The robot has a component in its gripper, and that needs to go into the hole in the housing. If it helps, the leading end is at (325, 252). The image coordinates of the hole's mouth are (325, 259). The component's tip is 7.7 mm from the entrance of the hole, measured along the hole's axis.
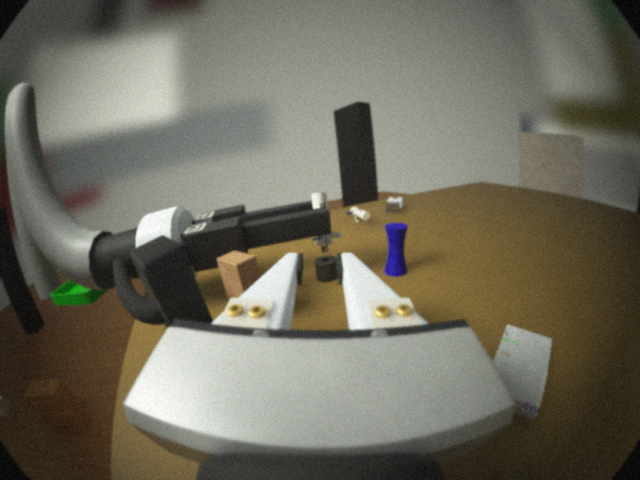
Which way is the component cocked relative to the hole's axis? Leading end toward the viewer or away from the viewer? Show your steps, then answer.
If it were straight, the component would be seen about 69° from end-on
It's seen about 78° from end-on
Its rear end leans 78 - 69 = 9° away from the viewer, so its leading end points toward the viewer
Final answer: toward
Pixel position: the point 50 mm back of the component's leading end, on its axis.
(319, 197)
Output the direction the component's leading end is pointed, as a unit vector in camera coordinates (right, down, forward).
[0.10, 0.98, 0.15]
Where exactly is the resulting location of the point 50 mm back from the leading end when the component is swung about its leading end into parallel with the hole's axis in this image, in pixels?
(319, 197)
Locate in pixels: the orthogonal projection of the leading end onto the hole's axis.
(324, 251)
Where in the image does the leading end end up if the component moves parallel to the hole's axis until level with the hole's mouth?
(325, 259)
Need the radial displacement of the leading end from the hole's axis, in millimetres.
0.2 mm
